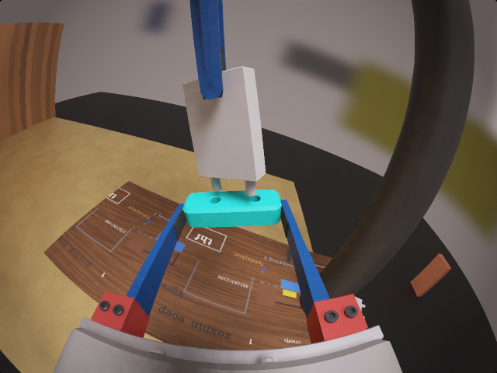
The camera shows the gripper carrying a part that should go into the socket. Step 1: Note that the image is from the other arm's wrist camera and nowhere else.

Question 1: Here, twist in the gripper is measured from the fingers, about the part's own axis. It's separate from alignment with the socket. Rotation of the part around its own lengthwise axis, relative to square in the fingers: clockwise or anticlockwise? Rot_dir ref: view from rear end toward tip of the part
Clockwise
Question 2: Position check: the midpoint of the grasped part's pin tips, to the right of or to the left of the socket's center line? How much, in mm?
0 mm
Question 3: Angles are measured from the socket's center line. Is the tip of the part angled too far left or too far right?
Too far right
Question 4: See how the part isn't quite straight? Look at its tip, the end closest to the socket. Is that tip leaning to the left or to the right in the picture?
Right
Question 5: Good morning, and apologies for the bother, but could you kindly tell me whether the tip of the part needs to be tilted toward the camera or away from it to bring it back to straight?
Away
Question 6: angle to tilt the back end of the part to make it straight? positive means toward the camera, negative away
+10.1°
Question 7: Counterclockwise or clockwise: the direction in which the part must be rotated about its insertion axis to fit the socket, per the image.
counterclockwise
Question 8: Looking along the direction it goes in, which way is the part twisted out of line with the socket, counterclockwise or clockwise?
It's twisted 28.8° clockwise out of line.
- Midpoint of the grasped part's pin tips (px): [233, 192]
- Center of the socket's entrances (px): [234, 198]
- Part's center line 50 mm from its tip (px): [222, 119]
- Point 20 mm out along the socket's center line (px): [232, 174]
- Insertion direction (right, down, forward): [0.04, 0.84, 0.55]
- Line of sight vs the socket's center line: 53.4 degrees
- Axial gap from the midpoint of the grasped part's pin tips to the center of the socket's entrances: 6 mm
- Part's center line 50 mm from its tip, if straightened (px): [227, 121]
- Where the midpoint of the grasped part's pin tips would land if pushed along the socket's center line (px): [234, 198]
